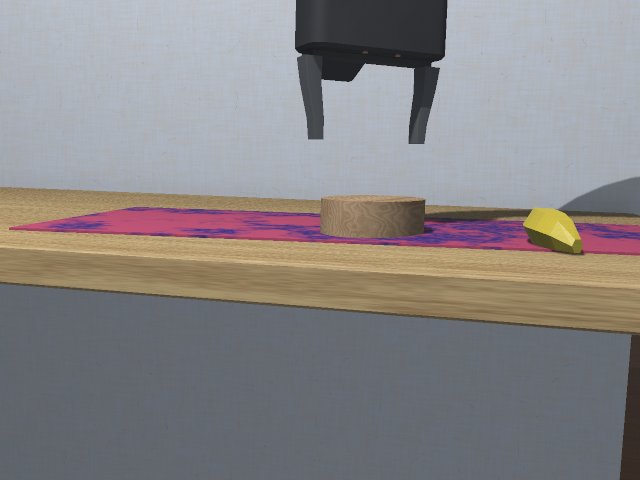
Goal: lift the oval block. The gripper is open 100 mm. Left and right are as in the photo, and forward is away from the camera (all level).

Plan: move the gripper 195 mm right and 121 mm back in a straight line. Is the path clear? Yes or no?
Yes
